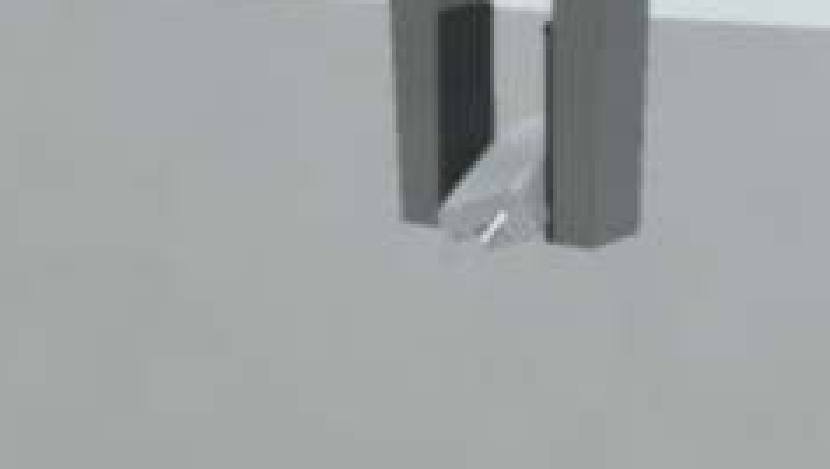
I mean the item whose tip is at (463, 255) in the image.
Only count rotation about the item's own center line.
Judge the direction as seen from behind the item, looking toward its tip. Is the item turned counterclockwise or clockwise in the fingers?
clockwise
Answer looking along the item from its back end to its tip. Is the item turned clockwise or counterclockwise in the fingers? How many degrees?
clockwise, 19°
